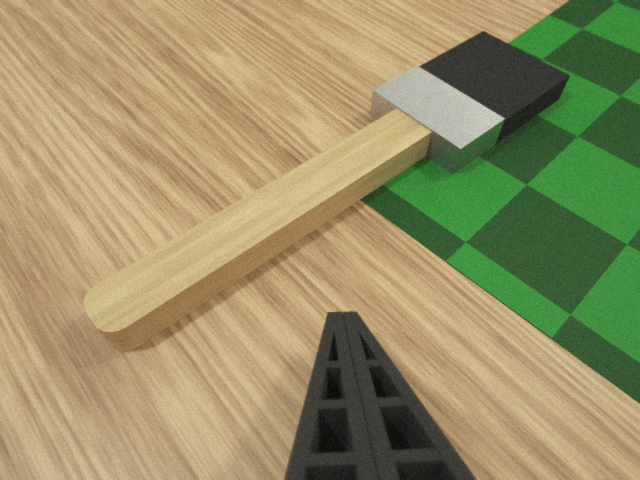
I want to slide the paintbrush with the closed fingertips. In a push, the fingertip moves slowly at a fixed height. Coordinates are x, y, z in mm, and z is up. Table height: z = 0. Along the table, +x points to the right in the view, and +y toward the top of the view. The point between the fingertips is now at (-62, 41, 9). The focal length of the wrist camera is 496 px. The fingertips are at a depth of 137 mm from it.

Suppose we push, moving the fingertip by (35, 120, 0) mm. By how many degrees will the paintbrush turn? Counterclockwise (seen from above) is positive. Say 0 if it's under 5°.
0

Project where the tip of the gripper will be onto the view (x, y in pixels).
(416, 75)

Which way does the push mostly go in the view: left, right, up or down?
up

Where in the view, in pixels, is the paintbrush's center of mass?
(396, 140)

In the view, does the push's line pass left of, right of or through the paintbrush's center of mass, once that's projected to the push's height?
Through it

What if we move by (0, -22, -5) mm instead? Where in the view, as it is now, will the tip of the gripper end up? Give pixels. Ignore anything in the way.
(343, 418)
